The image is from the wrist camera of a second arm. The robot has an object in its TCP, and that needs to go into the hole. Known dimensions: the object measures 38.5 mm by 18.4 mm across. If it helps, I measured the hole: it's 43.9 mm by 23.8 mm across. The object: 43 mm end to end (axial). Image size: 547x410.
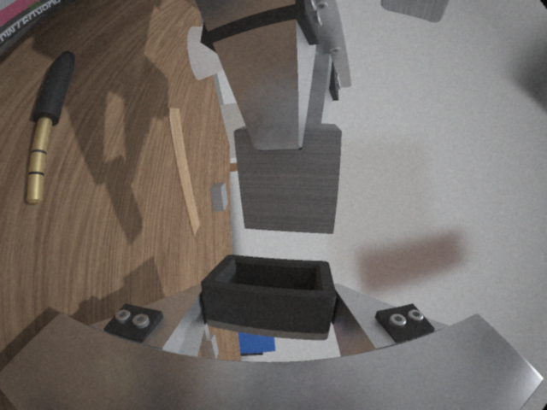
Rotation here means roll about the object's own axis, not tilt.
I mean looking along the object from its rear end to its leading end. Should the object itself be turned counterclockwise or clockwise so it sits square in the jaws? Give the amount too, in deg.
clockwise, 12.9°
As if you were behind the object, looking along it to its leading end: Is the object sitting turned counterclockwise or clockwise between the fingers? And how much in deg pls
counterclockwise, 12.9°
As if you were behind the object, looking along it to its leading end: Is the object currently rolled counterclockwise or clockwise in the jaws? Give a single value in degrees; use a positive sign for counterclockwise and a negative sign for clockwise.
12.9
